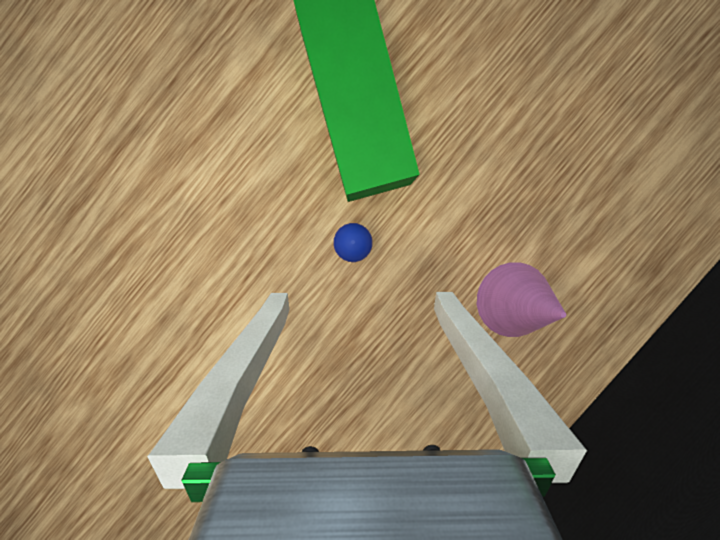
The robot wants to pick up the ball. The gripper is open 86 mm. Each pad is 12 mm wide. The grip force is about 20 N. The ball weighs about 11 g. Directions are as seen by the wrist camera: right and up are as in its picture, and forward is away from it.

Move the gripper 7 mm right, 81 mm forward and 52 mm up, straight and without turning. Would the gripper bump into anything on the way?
No

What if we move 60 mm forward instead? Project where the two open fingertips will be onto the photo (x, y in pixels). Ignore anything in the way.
[306, 293] and [416, 293]

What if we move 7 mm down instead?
[288, 312] and [435, 311]
